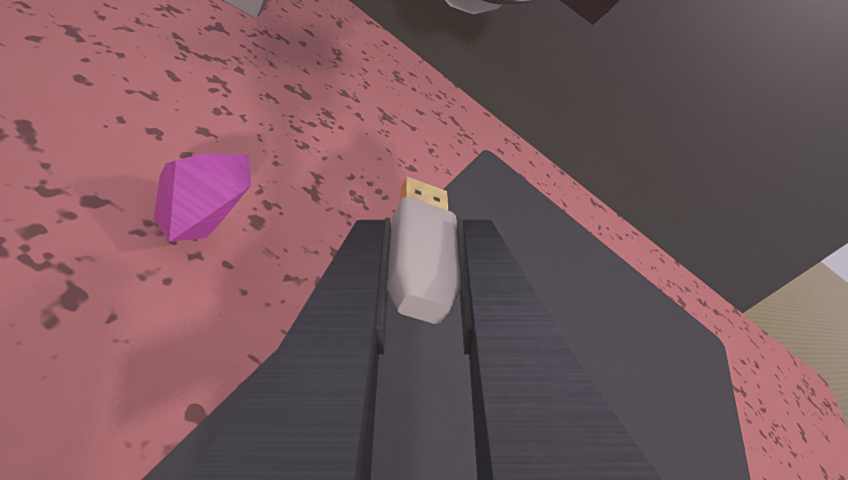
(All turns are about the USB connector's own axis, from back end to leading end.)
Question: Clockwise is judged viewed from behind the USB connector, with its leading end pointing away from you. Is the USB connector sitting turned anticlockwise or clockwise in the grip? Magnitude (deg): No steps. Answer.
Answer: clockwise, 24°

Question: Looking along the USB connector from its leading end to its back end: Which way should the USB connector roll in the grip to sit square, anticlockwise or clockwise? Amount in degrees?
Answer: clockwise, 24°

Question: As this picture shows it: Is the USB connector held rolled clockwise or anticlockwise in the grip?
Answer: clockwise
